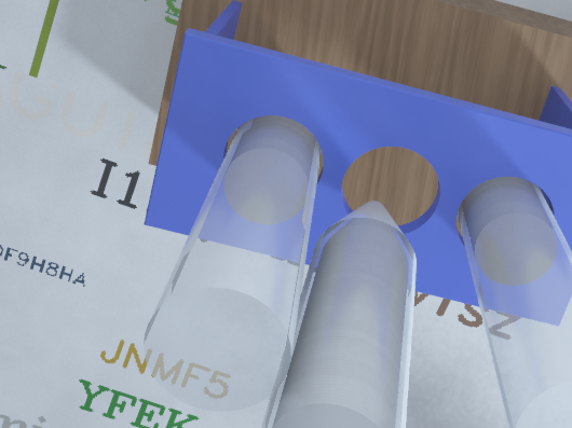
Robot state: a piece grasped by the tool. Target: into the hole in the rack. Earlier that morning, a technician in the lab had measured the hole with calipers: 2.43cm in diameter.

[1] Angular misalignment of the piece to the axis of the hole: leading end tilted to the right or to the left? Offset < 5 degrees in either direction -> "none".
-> Right
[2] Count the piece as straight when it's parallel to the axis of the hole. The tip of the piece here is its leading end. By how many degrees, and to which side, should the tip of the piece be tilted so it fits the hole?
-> 6.4° to the left
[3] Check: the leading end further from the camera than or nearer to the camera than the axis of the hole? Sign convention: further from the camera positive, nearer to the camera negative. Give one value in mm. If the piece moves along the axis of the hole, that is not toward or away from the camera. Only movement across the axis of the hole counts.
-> 3.2
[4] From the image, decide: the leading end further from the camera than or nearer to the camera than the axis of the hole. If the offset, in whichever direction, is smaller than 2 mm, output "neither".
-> Further
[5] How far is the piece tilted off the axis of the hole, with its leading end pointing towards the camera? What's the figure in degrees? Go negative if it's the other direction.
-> 3.2
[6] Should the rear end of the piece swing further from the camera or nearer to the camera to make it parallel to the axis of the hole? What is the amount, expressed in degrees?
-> Nearer, 3.2 degrees
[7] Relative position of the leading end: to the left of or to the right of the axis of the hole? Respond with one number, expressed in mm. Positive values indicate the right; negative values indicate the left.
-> -4.3
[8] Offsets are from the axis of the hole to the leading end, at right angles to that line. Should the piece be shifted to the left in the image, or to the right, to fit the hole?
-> It should be shifted to the right.
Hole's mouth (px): [390, 191]
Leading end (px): [373, 210]
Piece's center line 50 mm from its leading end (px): [345, 368]
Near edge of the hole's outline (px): [388, 146]
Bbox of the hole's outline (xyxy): [341, 146, 440, 235]
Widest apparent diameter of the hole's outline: 99 px
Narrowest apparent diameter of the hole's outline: 89 px
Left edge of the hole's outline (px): [341, 193]
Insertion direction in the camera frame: [0.01, -0.28, 0.96]
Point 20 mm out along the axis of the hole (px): [393, 235]
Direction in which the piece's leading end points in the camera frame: [0.12, -0.33, 0.94]
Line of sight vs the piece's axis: 33.1 degrees
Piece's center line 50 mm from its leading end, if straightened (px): [376, 355]
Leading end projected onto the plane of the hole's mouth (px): [373, 204]
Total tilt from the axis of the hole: 7.2 degrees
